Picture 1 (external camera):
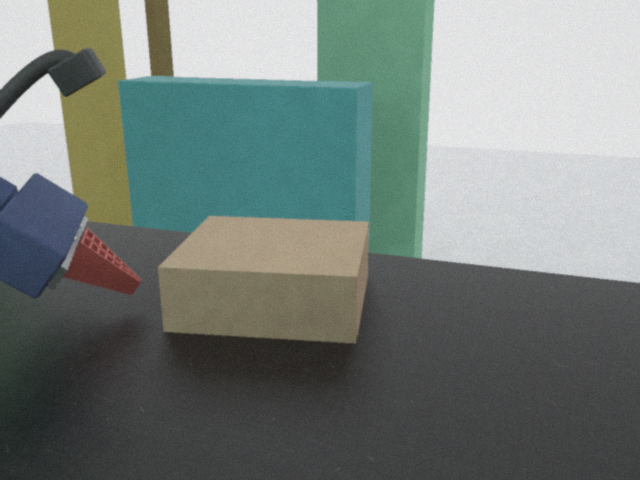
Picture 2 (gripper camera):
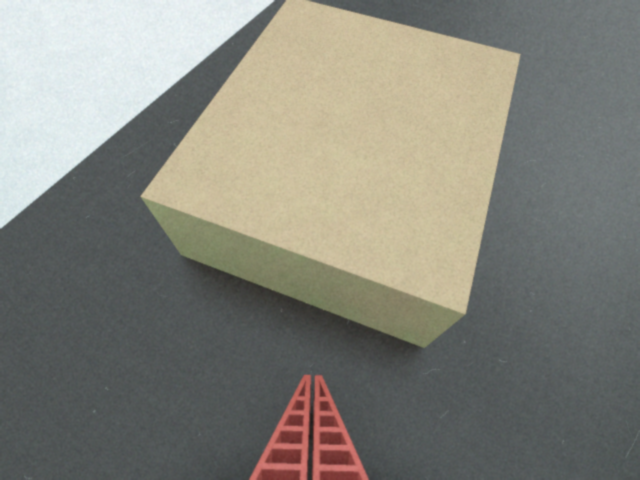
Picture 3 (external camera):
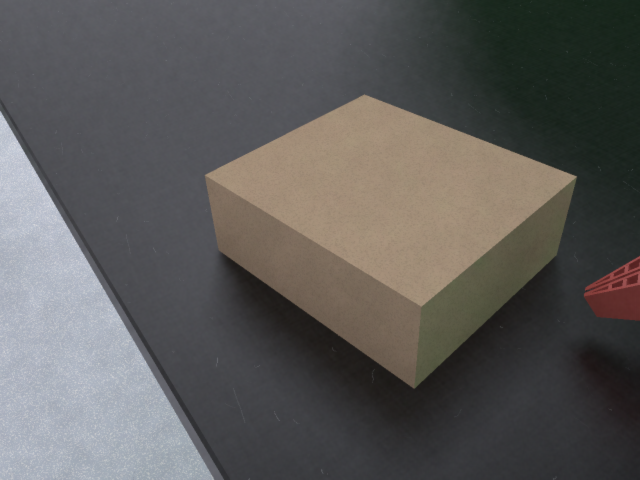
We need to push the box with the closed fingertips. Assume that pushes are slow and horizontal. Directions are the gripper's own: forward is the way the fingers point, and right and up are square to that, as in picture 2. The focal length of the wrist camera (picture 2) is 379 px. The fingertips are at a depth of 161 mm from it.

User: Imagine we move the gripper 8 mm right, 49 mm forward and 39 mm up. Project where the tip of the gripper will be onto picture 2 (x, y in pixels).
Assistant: (331, 255)

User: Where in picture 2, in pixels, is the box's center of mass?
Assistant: (350, 154)

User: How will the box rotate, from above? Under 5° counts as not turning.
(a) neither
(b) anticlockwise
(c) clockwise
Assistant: a

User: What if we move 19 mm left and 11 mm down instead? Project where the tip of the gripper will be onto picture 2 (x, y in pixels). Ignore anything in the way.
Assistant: (267, 406)

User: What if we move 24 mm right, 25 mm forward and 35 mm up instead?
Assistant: (368, 289)
